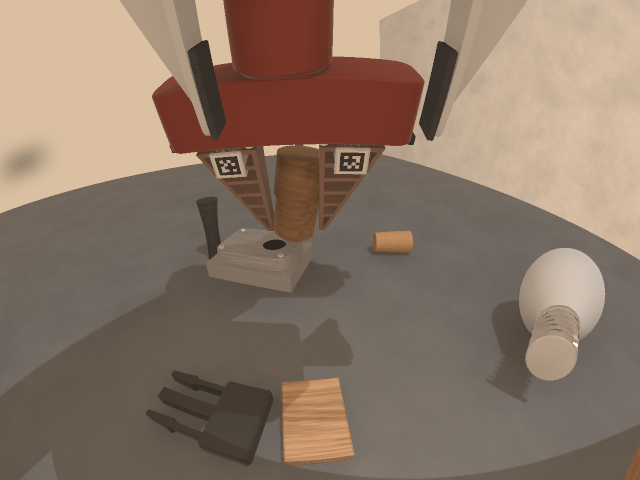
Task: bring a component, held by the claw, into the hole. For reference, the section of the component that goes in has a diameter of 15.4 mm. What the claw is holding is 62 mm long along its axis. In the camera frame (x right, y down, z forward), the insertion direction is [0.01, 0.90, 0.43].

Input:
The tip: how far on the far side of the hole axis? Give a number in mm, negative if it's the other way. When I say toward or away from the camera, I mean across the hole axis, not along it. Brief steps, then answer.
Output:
Tip at (293, 237), hole at (274, 244)
Gap along the axis ≈ 6.8 mm
Pushed straight in, it lands at (293, 246)
Its miss has a component of 2.9 px toward the camera
Scale that way ≈ 0.61 px/mm
Offset = 2.9 / 0.61 = 4.8 mm
Final answer: -4.8
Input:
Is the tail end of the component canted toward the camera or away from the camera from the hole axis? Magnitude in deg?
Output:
Toward, 12 degrees
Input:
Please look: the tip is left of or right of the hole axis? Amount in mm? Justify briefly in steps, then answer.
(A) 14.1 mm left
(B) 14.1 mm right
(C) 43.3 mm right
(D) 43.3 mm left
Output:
Tip at (293, 237), hole at (274, 244)
Gap along the axis ≈ 6.8 mm
Pushed straight in, it lands at (293, 246)
Its miss has a component of 19.5 px right
Scale that way ≈ 1.38 px/mm
Offset = 19.5 / 1.38 = 14.1 mm
Final answer: B
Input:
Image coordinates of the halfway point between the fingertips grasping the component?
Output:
(296, 225)
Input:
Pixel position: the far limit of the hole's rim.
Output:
(274, 239)
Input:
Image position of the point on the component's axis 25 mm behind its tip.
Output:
(297, 206)
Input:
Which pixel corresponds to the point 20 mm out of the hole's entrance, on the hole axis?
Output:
(272, 218)
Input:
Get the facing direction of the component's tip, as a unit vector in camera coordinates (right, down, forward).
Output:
[-0.15, 0.80, 0.58]
